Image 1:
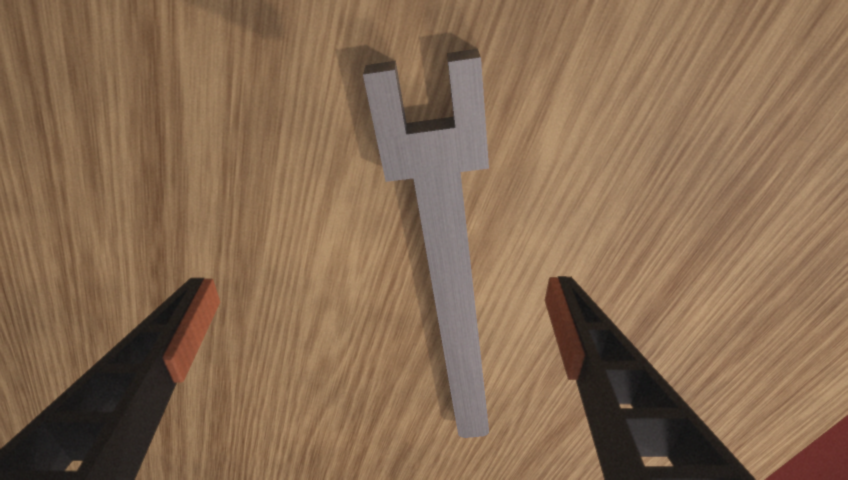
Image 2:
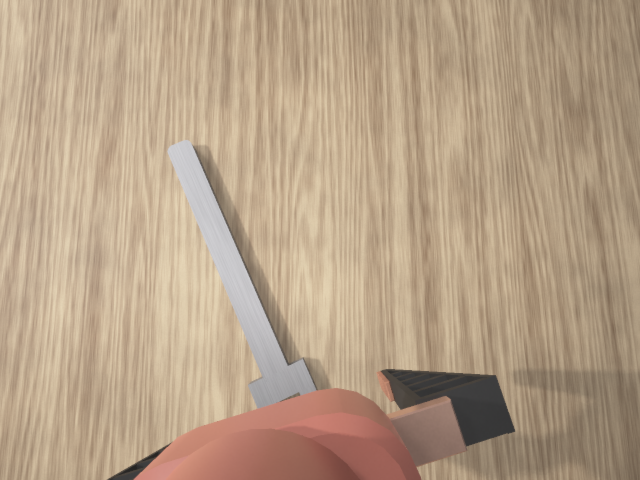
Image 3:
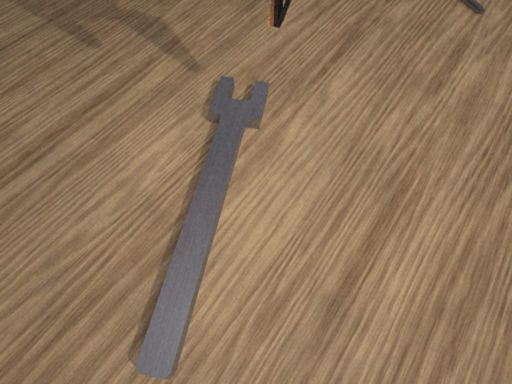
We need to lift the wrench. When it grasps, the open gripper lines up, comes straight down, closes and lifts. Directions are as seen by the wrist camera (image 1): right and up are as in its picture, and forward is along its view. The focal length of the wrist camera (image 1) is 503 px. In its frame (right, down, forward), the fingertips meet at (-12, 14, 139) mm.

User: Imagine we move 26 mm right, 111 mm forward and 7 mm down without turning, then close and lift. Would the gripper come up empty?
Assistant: No.
